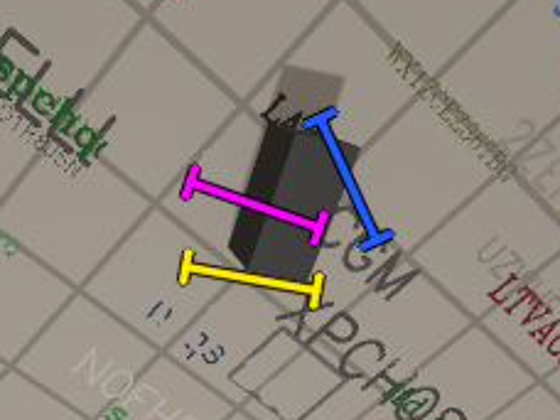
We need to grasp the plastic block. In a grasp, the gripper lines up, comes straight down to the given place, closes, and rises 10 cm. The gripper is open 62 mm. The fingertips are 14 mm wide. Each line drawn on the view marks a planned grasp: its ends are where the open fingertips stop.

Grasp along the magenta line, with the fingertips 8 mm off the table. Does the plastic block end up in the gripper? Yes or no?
Yes
